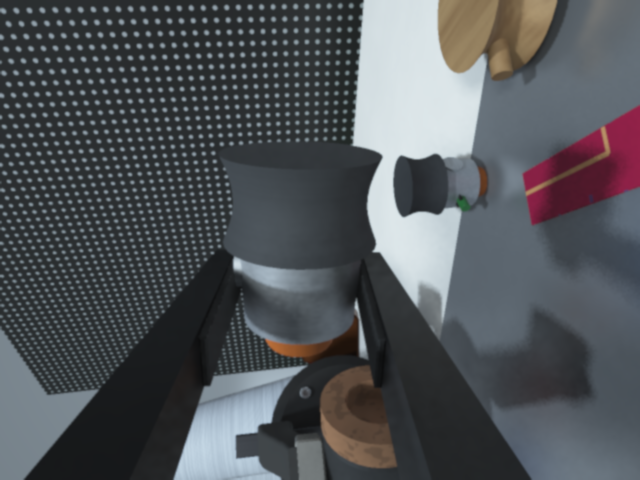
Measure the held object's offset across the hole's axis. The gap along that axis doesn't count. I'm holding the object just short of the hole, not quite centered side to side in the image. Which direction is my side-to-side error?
Leftward.

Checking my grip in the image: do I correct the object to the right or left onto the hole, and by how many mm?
Right, 19 mm

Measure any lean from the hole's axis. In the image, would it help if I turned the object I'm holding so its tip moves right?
Yes

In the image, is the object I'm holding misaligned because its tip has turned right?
No

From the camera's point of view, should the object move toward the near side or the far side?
Toward the far side.

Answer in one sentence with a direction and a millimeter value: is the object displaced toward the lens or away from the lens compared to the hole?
It is displaced 10 mm toward the lens.
